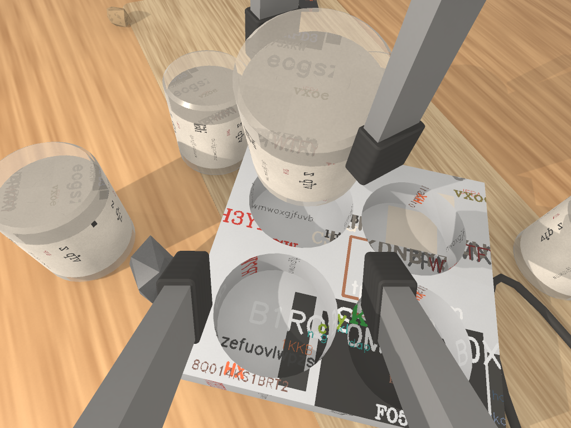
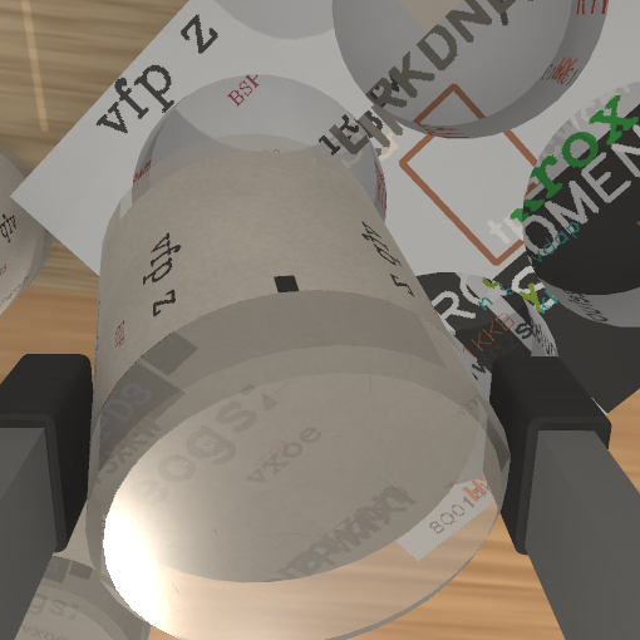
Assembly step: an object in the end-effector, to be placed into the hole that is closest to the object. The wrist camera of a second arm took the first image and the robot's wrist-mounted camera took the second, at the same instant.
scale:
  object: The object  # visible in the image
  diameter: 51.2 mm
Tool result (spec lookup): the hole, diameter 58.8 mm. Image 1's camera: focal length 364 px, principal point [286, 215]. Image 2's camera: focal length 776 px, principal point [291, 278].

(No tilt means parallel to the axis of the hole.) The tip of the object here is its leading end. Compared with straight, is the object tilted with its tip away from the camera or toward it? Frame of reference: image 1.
It's tilted with its tip away from the camera.
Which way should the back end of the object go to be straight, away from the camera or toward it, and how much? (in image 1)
Away from the camera, 17 degrees.
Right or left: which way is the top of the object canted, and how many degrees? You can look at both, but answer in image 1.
Left, 2 degrees
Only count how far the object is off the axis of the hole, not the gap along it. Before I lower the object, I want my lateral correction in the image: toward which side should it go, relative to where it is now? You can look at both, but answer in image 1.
The right.
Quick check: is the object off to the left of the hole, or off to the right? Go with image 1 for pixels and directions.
It's off to the left.
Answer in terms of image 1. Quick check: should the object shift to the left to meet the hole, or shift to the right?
It should shift to the right.
